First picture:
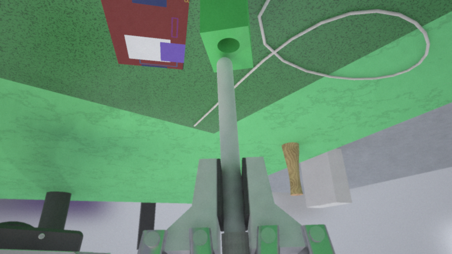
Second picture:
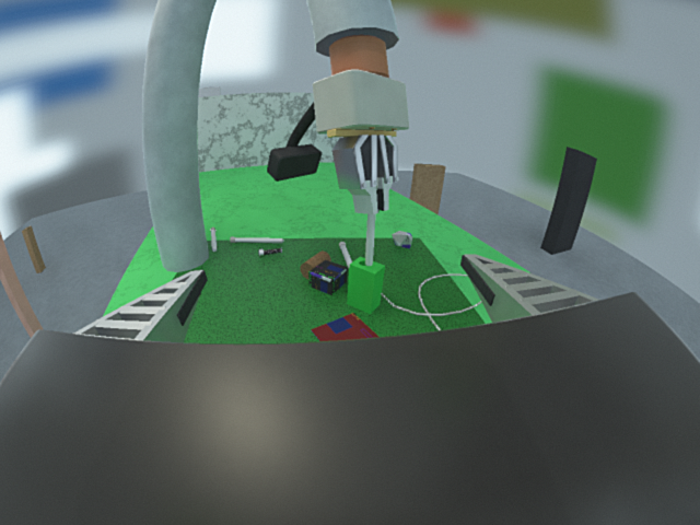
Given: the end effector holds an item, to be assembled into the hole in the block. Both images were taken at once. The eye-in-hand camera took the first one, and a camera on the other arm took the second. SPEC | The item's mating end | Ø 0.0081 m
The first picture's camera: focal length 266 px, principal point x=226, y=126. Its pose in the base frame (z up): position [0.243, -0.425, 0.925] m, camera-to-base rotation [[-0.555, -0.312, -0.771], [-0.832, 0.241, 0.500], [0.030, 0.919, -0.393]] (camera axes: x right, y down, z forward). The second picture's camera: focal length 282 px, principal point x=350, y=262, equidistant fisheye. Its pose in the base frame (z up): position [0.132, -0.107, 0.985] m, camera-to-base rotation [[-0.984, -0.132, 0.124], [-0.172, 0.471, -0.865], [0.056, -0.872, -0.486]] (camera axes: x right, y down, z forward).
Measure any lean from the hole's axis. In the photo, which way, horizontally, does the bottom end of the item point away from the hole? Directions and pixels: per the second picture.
Right
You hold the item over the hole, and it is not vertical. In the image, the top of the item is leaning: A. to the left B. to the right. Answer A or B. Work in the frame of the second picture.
A
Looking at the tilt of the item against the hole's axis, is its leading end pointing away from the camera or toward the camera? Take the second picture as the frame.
Toward
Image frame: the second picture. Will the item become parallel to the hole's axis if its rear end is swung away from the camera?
No
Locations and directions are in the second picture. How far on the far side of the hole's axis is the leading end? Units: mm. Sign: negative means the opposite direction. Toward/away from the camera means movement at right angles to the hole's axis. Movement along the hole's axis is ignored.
-7.0
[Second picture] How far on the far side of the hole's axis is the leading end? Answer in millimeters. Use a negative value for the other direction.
-7.0
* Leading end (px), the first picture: x=224, y=59
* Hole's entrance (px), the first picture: x=228, y=45
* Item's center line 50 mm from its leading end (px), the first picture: x=229, y=149
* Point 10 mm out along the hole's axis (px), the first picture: x=229, y=62
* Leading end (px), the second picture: x=368, y=265
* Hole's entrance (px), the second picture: x=363, y=263
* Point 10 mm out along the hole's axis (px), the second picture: x=364, y=255
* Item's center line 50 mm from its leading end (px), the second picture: x=371, y=220
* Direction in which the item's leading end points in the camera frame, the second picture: [-0.03, 0.90, 0.44]
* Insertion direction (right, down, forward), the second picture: [-0.06, 0.87, 0.49]
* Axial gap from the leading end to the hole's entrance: 1.5 mm
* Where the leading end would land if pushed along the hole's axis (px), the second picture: x=368, y=267
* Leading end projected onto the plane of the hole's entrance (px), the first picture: x=224, y=56
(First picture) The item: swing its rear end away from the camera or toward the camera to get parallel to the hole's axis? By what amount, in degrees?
Away, 3°
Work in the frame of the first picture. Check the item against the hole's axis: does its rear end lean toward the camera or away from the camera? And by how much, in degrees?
Toward, 3°
